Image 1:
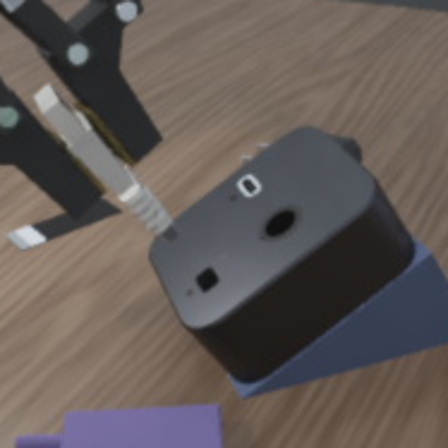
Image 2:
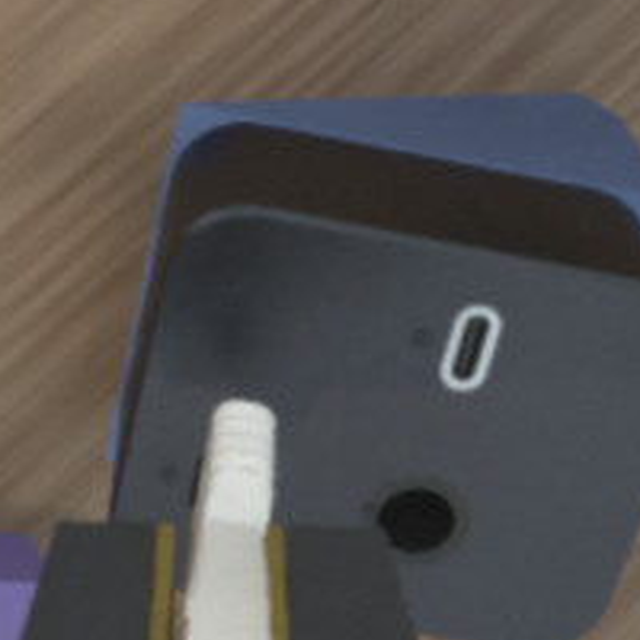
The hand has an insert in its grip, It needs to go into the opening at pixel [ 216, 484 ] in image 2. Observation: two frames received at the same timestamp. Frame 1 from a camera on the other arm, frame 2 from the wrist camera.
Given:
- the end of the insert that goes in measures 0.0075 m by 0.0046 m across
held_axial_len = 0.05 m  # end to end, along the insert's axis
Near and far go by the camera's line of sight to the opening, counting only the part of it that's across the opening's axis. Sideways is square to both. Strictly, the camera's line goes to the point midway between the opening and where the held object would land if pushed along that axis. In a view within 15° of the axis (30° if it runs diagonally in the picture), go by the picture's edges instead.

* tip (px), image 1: (170, 233)

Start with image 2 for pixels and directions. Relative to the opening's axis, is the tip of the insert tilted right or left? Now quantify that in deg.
2 deg right

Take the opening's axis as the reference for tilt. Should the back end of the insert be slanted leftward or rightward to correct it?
It should be slanted rightward.
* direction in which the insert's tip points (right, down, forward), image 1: [0.52, 0.62, 0.59]
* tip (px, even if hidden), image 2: (235, 437)
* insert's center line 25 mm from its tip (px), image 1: (111, 169)
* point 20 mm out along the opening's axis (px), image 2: (214, 602)
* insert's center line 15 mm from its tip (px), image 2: (229, 526)
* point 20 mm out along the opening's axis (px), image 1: (163, 228)
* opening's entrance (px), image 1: (207, 279)
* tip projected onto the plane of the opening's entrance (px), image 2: (235, 387)

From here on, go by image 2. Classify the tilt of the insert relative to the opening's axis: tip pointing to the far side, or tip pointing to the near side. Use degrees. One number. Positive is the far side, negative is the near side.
1

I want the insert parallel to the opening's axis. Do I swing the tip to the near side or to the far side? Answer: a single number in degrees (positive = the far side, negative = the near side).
-1

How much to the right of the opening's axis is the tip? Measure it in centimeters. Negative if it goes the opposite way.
0.20

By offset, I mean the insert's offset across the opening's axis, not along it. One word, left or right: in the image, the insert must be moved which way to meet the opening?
left
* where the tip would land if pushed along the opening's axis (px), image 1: (190, 256)

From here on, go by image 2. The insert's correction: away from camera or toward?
Away from the camera.

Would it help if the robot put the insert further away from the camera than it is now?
Yes
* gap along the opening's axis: 0.97 cm
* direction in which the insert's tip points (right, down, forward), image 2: [0.07, -0.36, 0.93]

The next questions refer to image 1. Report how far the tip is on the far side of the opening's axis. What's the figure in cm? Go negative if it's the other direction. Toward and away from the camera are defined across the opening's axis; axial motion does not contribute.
1.32

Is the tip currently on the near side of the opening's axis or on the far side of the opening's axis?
far side
